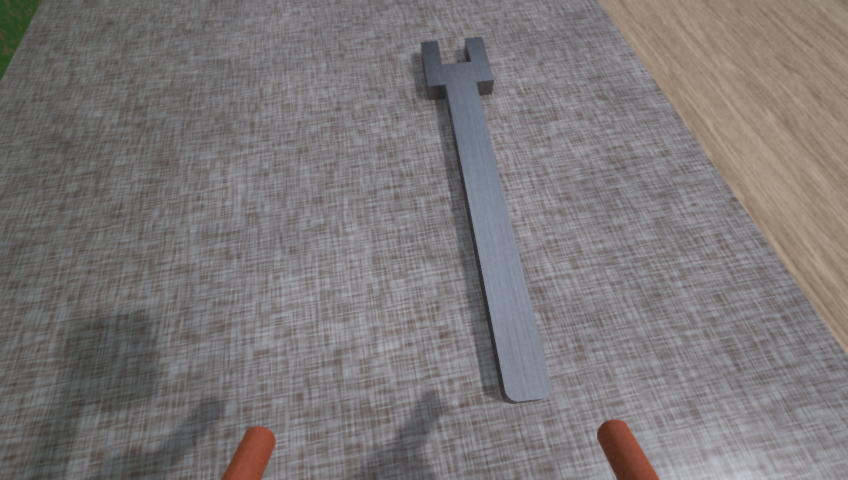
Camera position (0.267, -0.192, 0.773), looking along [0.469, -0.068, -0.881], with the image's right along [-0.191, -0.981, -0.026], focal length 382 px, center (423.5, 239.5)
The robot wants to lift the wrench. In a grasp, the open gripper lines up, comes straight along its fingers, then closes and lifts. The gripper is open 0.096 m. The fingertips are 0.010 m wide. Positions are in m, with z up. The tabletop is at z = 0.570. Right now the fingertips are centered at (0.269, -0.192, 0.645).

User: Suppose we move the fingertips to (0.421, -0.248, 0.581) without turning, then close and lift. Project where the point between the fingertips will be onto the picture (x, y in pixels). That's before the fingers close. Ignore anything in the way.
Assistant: (471, 158)

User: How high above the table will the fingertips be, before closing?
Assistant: 0.011 m

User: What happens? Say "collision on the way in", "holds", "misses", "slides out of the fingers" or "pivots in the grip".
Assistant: holds
